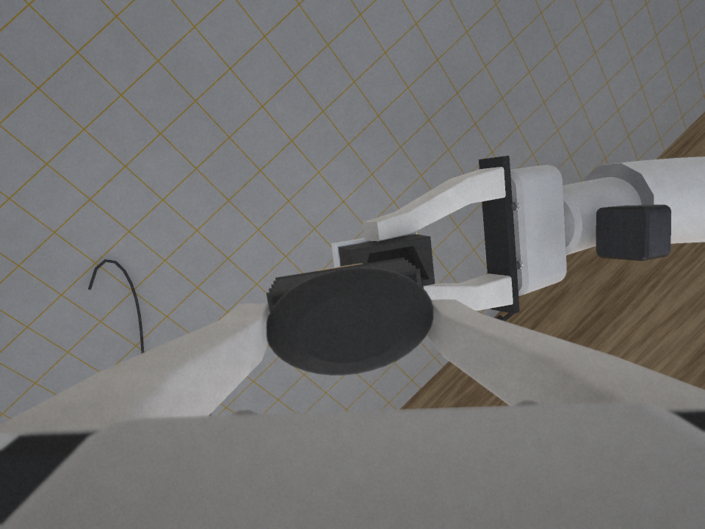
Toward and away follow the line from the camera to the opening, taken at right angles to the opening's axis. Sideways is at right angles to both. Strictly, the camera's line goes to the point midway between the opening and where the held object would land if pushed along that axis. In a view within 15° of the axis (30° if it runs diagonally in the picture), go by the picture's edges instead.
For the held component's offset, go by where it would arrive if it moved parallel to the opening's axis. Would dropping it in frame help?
No
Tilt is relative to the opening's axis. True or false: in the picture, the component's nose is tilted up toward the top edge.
True
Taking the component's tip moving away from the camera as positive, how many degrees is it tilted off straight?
14°
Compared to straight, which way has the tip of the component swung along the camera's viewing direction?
Away from the camera
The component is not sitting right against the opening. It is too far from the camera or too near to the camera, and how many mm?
Too near to the camera, by 24.7 mm.
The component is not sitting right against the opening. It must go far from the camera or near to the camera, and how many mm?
Far from the camera, by 24.7 mm.
